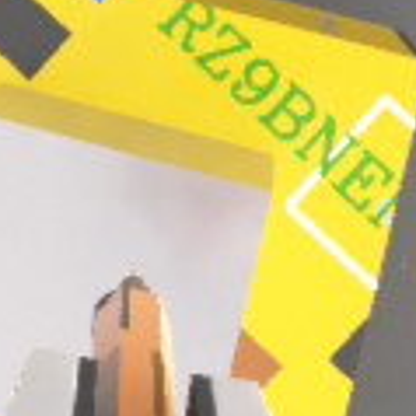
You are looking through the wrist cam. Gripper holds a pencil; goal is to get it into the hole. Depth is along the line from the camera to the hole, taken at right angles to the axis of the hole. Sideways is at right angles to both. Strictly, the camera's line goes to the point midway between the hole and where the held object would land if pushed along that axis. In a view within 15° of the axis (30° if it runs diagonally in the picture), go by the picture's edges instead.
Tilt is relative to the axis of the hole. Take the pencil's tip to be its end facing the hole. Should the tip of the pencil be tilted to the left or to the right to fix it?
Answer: The tip should be tilted to the right.
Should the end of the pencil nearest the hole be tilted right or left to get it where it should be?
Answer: right
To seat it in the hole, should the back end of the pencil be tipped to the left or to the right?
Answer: left
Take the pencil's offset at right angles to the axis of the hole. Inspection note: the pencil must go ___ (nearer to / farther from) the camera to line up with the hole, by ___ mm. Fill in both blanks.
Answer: Farther from, 11.3 mm
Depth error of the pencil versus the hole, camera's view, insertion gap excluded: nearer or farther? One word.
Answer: nearer
